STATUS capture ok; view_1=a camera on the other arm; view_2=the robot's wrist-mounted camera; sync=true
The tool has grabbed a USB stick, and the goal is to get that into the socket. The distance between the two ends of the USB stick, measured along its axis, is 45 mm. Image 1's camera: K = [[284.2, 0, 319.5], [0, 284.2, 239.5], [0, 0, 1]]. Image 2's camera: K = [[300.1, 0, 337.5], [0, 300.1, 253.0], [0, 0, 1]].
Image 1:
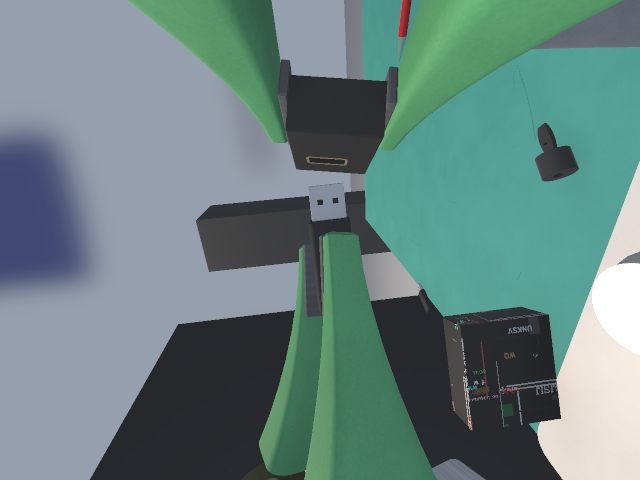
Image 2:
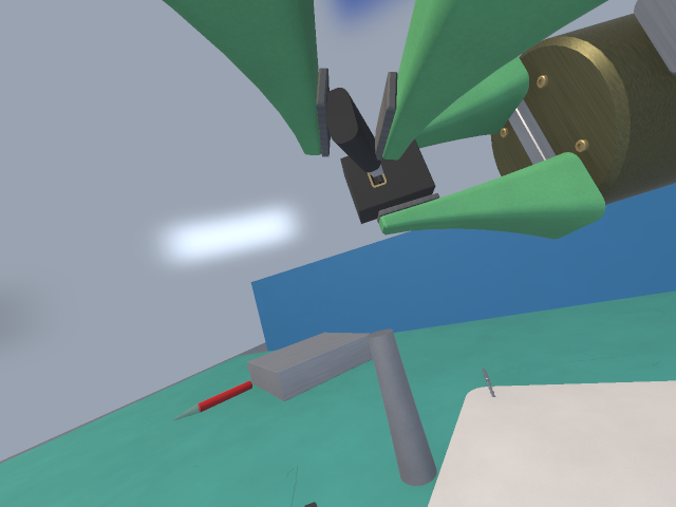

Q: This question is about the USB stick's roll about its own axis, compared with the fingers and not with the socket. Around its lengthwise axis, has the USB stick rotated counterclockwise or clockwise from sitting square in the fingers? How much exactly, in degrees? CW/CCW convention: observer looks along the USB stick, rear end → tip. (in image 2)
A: 20 degrees counterclockwise

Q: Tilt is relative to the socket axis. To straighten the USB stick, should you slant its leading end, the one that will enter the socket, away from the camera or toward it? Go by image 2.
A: toward

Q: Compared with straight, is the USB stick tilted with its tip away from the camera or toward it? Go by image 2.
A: It's tilted with its tip away from the camera.

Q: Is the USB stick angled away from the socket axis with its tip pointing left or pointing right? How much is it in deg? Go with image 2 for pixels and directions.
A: 11 degrees right

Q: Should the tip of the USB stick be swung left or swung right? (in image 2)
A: It should be swung left.
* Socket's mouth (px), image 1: (327, 161)
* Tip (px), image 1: (325, 184)
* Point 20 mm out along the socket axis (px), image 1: (323, 218)
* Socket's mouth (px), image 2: (374, 171)
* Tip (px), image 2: (374, 161)
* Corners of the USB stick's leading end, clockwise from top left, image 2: (365, 149), (375, 145), (383, 173), (373, 177)
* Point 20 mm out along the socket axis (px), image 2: (374, 144)
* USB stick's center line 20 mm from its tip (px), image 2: (362, 146)
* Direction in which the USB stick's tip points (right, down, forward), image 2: [0.32, -0.02, 0.95]
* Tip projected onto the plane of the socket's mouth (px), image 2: (374, 171)
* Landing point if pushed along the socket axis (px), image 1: (327, 161)

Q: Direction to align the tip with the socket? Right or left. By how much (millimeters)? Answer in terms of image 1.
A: 0.0 mm
